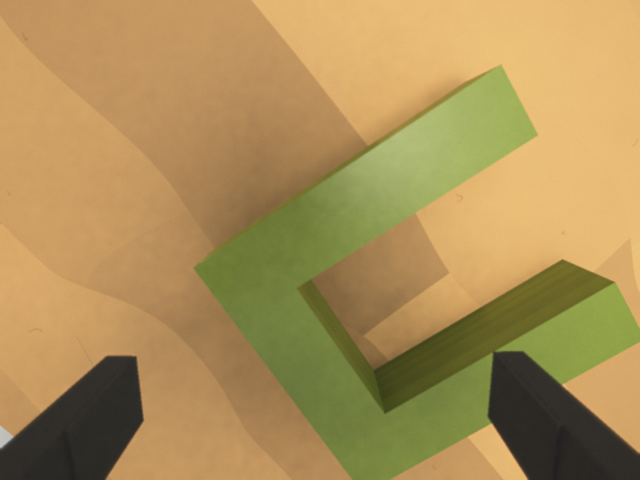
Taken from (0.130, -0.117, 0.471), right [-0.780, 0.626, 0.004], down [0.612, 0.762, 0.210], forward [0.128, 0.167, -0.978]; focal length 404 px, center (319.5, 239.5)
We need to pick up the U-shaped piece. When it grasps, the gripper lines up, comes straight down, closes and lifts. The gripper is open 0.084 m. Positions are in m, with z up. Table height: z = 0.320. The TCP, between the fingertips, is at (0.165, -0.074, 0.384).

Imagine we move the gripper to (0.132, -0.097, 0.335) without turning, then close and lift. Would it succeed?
Yes.

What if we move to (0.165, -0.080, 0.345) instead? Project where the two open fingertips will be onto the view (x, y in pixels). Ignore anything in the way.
(179, 310) and (432, 308)

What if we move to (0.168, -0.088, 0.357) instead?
(141, 312) and (421, 309)

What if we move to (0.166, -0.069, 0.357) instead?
(186, 352) and (460, 349)

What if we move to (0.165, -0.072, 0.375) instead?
(160, 375) and (480, 372)
